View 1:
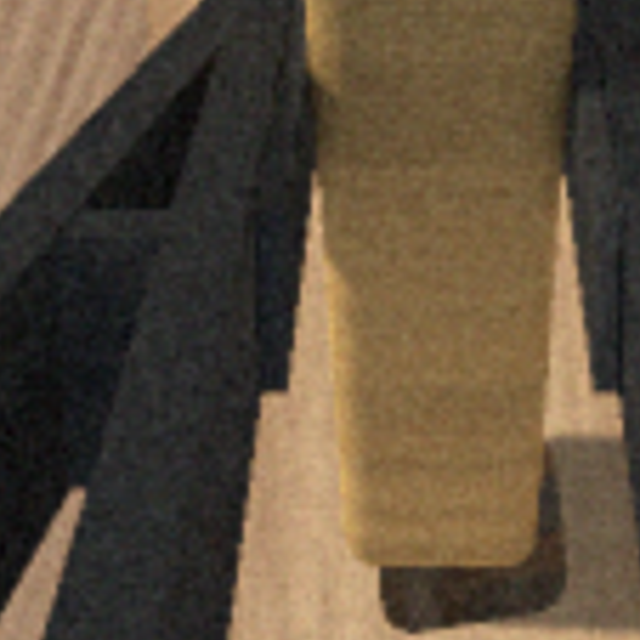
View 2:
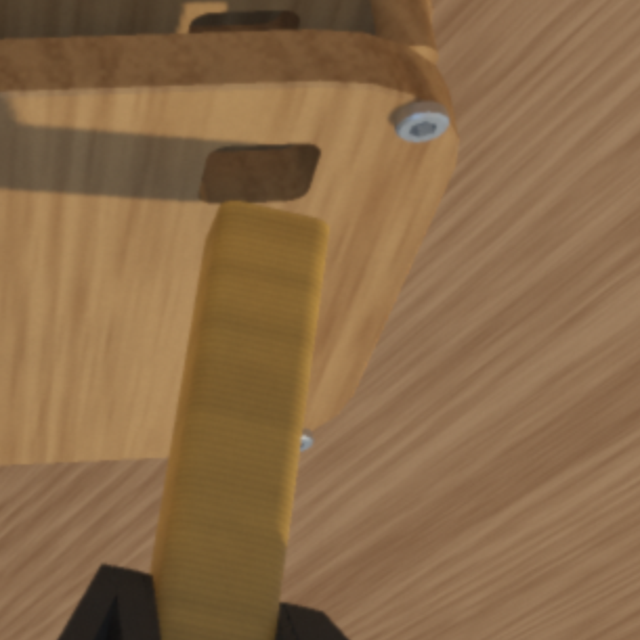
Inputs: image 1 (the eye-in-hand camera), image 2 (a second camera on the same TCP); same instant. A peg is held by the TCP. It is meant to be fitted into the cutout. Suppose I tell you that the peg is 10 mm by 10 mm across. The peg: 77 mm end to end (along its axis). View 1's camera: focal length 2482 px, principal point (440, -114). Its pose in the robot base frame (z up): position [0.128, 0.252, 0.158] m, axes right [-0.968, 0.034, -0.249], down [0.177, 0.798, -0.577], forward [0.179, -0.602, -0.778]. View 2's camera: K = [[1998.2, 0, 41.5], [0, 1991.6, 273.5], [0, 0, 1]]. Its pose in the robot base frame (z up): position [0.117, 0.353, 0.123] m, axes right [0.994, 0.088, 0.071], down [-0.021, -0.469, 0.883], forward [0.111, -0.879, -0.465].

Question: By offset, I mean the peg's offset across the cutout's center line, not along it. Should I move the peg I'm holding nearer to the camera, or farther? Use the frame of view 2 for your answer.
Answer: I should move it nearer.
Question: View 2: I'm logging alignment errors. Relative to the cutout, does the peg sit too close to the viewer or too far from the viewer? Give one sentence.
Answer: It sits too far from the viewer.
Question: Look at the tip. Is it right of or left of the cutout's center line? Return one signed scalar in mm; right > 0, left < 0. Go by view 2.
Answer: -0.1
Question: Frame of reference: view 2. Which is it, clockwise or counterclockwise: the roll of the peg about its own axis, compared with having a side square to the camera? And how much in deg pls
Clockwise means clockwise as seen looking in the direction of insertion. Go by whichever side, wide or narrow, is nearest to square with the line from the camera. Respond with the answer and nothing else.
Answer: 8° clockwise
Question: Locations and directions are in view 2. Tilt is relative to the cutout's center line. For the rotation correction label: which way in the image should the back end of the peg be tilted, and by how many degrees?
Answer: Right, 14°
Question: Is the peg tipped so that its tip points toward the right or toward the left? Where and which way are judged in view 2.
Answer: Its tip points toward the right.
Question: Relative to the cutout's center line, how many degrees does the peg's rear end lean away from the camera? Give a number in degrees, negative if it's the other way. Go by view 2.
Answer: -3
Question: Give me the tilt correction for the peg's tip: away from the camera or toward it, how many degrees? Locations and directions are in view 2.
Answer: Toward the camera, 3°
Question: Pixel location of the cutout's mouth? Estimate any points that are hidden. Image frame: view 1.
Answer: (469, 531)
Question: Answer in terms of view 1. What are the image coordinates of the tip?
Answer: (440, 476)
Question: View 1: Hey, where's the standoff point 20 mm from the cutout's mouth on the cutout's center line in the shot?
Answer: (370, 376)
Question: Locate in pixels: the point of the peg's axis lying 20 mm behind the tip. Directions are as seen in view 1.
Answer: (440, 292)
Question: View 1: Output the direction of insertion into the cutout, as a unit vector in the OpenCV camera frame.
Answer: [0.25, 0.58, 0.78]
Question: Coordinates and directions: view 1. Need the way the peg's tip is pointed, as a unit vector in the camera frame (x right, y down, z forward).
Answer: [0.00, 0.62, 0.79]
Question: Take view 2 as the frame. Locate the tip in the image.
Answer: (266, 235)
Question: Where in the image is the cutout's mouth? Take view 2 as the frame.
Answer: (258, 174)
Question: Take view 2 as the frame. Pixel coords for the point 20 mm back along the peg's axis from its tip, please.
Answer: (235, 436)
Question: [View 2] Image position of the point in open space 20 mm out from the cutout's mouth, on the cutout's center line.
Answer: (286, 372)
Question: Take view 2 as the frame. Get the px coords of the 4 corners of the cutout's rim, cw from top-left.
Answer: (209, 146), (324, 142), (305, 200), (195, 205)
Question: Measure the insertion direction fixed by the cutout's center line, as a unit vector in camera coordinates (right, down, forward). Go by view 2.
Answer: [-0.07, -0.88, 0.46]
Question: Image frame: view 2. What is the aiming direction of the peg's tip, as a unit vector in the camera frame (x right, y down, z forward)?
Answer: [0.18, -0.87, 0.46]
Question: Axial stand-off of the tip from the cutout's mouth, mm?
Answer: 6.0 mm
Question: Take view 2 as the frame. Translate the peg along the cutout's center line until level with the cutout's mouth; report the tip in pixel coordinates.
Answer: (257, 178)
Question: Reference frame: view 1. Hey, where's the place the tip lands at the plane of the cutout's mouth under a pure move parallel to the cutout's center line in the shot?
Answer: (467, 519)
